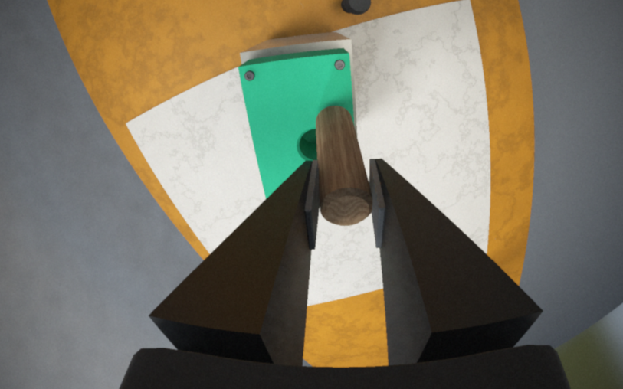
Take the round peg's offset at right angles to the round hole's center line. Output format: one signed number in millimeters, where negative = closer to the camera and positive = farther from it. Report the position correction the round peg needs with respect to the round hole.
14.4

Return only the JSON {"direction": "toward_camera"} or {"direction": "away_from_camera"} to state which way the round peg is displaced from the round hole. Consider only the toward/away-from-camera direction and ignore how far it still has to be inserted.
{"direction": "toward_camera"}

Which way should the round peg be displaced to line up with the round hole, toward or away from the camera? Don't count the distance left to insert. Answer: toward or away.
away

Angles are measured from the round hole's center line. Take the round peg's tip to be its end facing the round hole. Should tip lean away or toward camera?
away

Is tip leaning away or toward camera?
toward

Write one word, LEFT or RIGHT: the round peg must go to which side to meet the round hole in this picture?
LEFT

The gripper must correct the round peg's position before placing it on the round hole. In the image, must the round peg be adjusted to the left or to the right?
To the left
